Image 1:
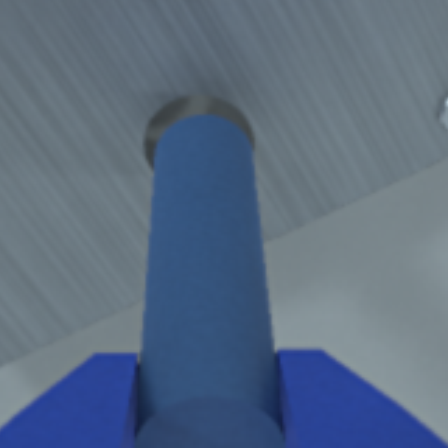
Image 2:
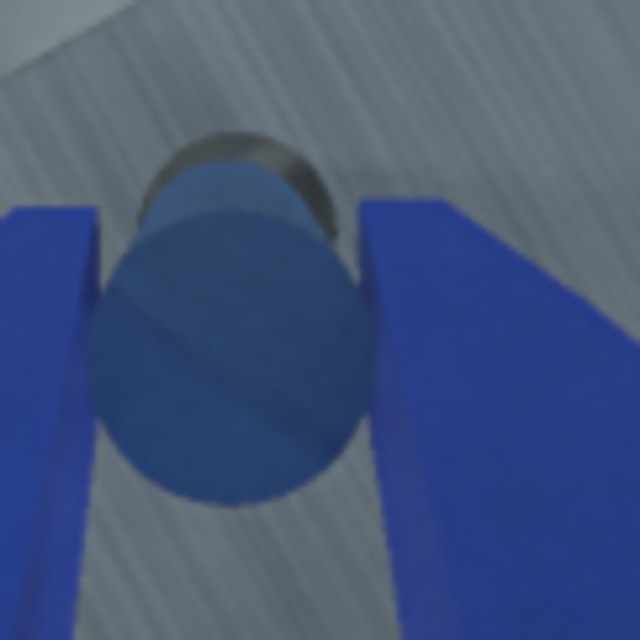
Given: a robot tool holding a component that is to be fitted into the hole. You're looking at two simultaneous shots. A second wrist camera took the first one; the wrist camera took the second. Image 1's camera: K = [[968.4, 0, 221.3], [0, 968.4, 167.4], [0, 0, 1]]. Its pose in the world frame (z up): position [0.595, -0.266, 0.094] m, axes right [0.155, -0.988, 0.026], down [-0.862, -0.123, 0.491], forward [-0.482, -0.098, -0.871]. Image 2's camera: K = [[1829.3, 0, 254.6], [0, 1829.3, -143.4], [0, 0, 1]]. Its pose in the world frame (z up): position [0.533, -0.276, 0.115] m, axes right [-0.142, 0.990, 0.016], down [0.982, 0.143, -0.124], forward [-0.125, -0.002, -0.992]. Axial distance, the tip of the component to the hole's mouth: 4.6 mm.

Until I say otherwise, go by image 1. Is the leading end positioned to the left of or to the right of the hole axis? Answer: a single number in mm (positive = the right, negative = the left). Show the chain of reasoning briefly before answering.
Leading end at (203, 158), hole at (199, 145)
Gap along the axis ≈ 4.6 mm
Pushed straight in, it lands at (203, 139)
Its miss has a component of 4.6 px to the right
Scale that way ≈ 8.51 px/mm
Offset = 4.6 / 8.51 = 0.5 mm
Answer: +0.5

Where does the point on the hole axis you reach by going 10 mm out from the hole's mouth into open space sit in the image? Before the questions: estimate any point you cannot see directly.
(199, 188)

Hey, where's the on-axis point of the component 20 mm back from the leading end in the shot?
(205, 259)

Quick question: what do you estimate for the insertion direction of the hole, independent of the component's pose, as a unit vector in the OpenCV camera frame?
[-0.03, -0.49, 0.87]

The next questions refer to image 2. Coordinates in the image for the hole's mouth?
(237, 232)

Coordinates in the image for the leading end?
(229, 250)

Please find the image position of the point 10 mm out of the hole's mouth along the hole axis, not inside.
(238, 246)

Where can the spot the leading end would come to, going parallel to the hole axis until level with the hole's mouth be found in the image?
(229, 243)
